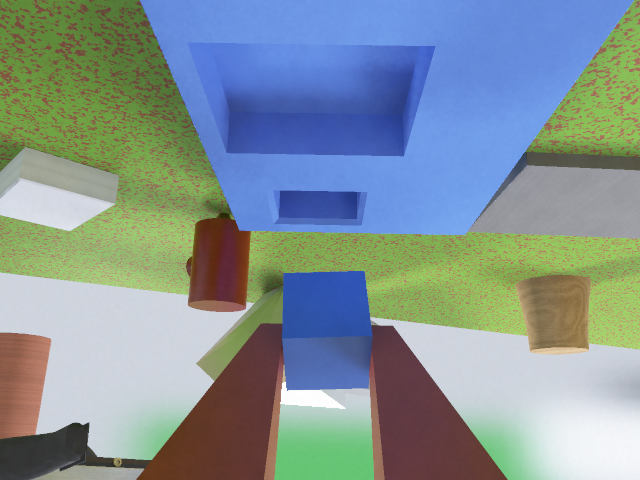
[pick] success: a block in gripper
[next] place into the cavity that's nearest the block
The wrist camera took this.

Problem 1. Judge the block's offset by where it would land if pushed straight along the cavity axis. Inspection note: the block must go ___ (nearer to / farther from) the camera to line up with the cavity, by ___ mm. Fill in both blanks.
Farther from, 5.8 mm
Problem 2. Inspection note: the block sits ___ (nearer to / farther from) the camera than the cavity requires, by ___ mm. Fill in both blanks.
Nearer to, 5.8 mm
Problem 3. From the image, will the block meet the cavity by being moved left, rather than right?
Yes
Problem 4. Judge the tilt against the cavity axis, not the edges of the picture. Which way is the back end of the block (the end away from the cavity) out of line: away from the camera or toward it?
Toward it
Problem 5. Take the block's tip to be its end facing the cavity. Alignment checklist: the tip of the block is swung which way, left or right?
left
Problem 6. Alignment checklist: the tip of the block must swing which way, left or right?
right
